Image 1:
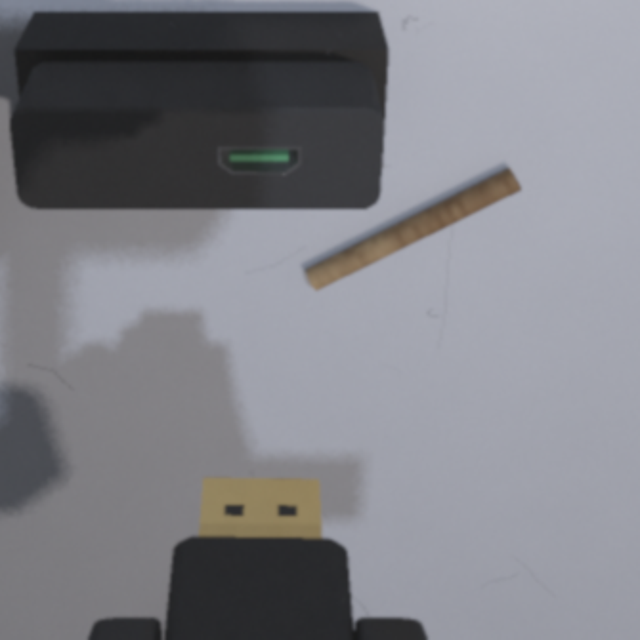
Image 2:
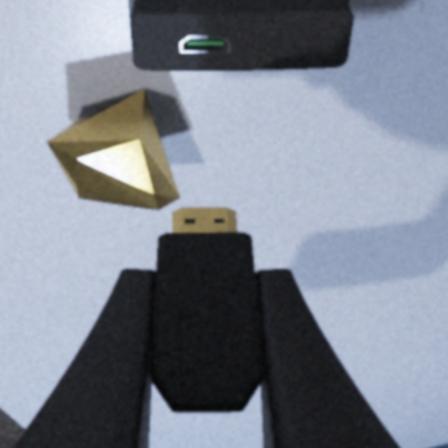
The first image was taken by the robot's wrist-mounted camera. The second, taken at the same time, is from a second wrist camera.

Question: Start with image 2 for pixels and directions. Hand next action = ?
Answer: It's lined up and straight, so push it straight in.
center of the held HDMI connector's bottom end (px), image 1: (261, 489)
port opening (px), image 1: (259, 160)
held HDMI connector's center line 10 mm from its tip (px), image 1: (260, 574)
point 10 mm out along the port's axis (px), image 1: (259, 193)
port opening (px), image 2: (205, 44)
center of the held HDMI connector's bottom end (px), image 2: (204, 212)
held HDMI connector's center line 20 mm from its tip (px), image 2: (205, 286)
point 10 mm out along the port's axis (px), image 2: (205, 63)
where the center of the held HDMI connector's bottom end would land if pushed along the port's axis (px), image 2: (204, 44)
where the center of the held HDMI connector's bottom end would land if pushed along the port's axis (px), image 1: (260, 160)
